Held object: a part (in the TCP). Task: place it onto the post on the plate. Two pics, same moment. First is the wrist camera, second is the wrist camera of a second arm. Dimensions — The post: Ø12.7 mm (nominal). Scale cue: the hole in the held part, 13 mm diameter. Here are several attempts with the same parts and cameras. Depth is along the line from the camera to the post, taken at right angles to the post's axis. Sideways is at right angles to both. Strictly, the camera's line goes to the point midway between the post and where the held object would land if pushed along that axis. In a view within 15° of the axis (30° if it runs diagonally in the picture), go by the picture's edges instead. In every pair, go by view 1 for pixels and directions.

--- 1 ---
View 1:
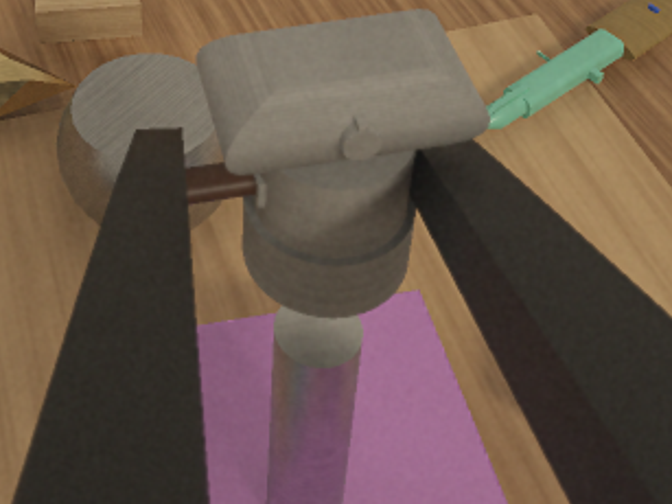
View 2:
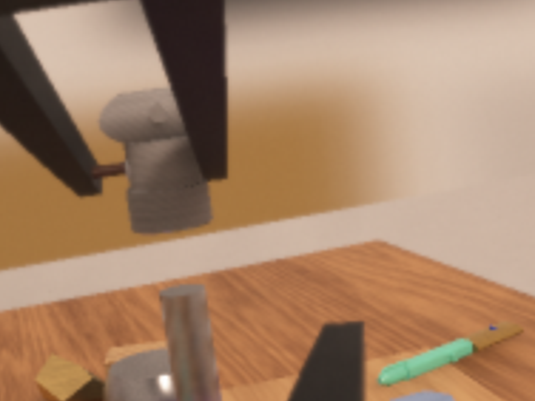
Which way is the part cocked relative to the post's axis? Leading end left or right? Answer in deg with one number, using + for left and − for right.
0

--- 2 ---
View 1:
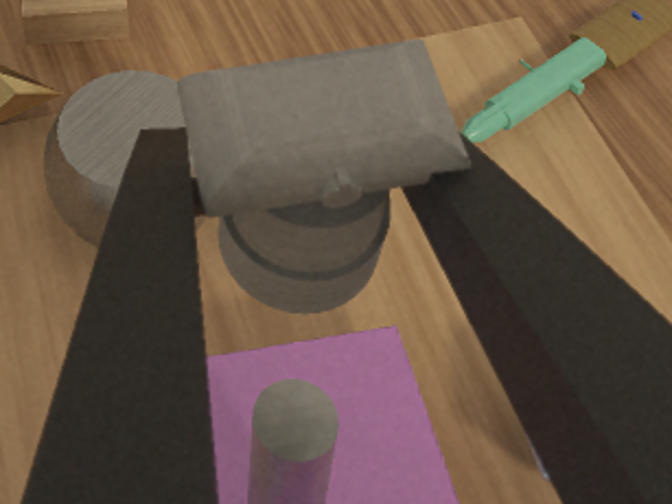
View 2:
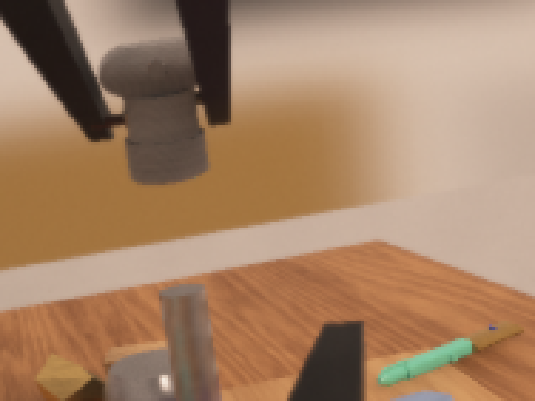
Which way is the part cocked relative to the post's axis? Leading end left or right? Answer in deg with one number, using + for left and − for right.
2

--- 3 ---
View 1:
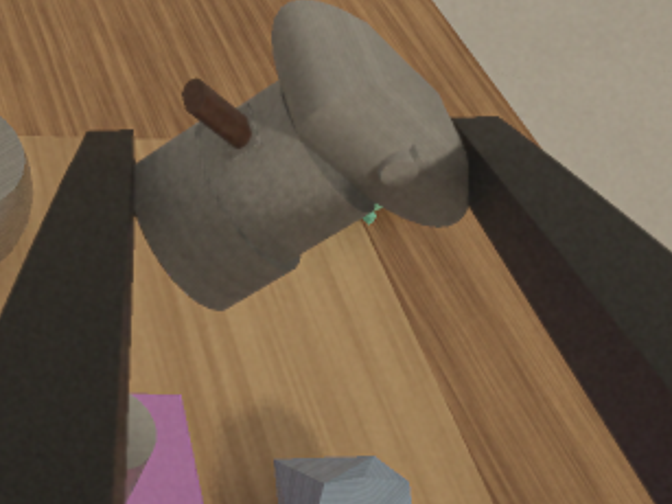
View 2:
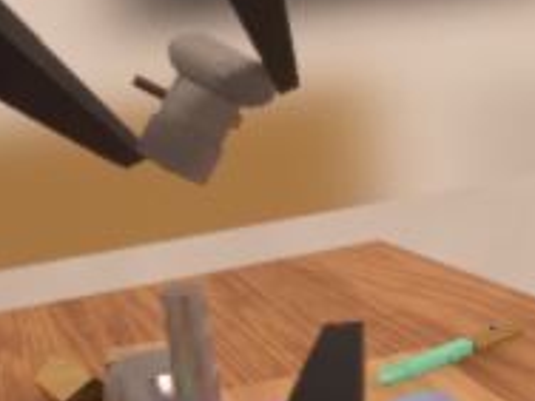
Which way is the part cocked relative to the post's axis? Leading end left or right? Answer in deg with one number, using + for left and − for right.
30
